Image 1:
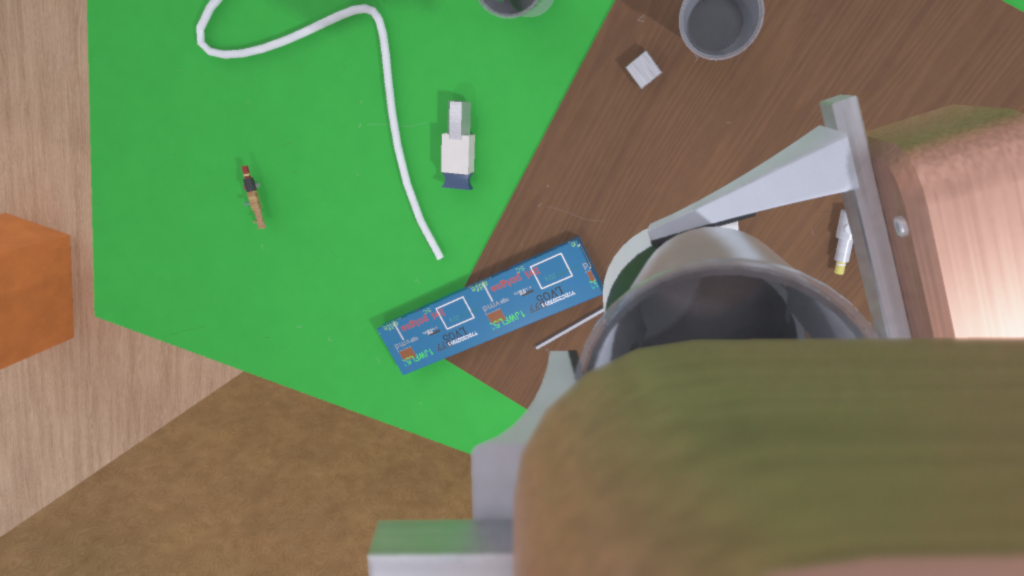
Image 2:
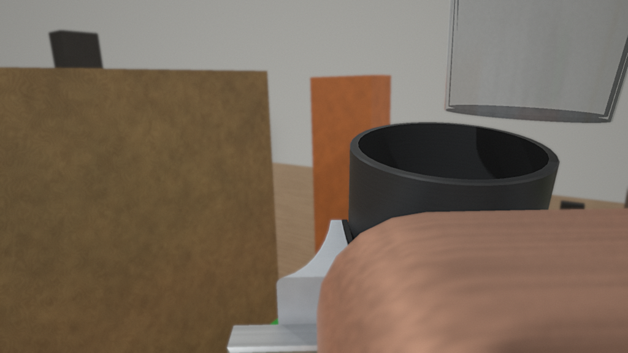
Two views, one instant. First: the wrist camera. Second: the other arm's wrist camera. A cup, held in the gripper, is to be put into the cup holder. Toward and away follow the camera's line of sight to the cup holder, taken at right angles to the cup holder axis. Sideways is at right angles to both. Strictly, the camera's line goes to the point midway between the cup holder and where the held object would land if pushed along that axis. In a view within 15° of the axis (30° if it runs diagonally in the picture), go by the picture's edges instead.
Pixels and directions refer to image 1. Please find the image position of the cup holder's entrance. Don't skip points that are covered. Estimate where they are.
(704, 349)
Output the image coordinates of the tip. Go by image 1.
(711, 300)
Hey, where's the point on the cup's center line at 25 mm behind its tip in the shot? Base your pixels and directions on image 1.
(715, 333)
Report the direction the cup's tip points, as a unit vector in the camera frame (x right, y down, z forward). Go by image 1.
[0.26, -0.25, 0.93]
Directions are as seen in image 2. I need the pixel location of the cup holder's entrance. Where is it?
(447, 145)
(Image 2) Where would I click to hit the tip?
(521, 114)
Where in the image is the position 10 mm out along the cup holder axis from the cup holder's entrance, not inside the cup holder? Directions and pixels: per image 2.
(451, 107)
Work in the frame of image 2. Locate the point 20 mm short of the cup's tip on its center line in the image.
(535, 26)
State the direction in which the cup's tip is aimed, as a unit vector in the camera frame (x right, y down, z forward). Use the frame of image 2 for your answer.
[-0.04, 0.97, 0.25]
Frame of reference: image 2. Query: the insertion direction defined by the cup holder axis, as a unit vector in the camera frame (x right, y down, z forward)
[0.02, 0.93, 0.38]
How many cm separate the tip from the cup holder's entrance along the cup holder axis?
0.90 cm
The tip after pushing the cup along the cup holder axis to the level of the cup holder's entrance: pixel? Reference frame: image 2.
(514, 149)
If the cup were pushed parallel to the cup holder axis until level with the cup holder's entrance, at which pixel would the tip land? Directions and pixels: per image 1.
(704, 290)
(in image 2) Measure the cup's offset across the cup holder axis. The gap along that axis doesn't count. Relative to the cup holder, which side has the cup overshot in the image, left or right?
Right
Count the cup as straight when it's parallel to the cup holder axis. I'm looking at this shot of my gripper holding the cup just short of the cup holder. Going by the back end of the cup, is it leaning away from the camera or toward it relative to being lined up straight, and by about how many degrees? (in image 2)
Away from the camera, 8°
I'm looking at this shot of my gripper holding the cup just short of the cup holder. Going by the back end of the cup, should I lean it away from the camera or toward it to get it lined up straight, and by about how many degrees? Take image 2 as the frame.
Toward the camera, 8°
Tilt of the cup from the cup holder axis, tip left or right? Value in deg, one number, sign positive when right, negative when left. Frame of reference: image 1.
7
